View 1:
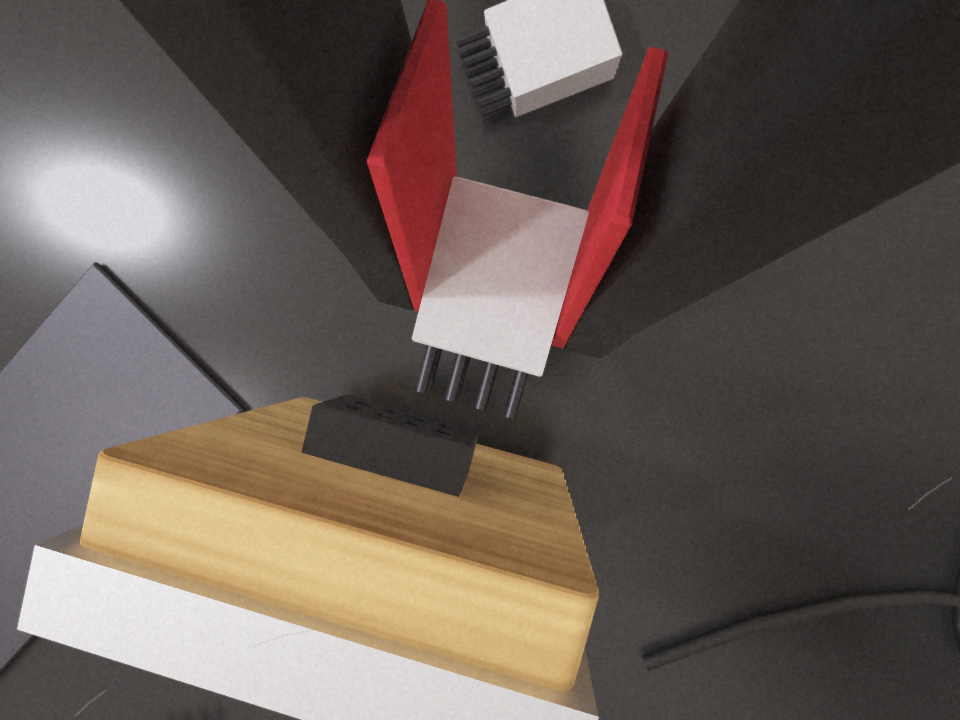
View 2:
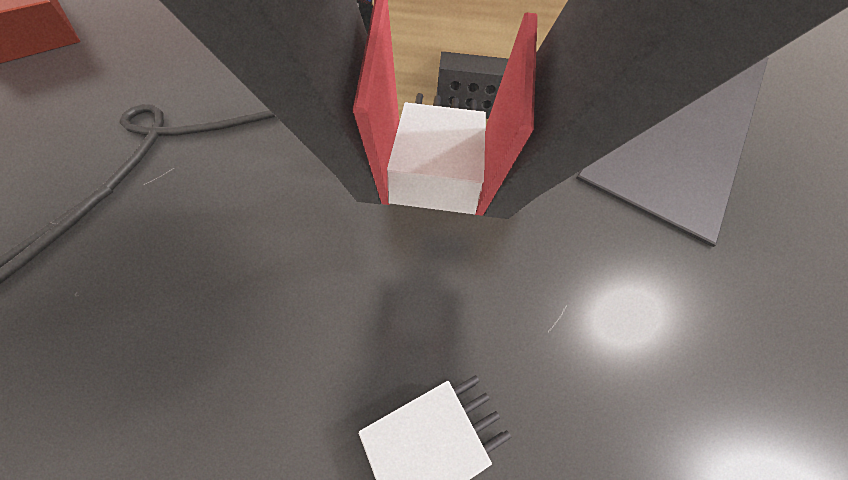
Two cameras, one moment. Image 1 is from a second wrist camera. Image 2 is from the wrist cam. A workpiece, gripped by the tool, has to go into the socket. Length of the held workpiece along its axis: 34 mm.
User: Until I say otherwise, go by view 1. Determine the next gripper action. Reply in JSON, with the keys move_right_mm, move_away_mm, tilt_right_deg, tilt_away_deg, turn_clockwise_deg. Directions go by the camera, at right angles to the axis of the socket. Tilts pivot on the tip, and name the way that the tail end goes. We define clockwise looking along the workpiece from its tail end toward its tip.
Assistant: {"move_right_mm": -9.8, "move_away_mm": 0.4, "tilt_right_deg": -1, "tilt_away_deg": 4, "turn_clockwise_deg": 0}

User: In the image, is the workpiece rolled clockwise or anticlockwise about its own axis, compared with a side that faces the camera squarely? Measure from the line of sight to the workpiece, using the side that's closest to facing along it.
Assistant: Clockwise
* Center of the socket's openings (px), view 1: [402, 417]
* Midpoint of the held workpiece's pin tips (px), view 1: [466, 401]
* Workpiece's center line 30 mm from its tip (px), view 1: [514, 226]
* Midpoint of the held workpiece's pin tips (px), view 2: [445, 107]
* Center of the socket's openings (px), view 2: [480, 96]
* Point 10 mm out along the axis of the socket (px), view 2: [479, 119]
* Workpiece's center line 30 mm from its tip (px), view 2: [434, 180]
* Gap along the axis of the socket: 5 mm
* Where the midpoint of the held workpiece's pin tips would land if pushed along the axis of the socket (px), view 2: [446, 95]
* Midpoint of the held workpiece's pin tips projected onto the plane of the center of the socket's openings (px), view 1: [458, 431]

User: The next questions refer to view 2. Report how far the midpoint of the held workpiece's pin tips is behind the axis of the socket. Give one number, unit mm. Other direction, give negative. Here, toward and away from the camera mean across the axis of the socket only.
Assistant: 0
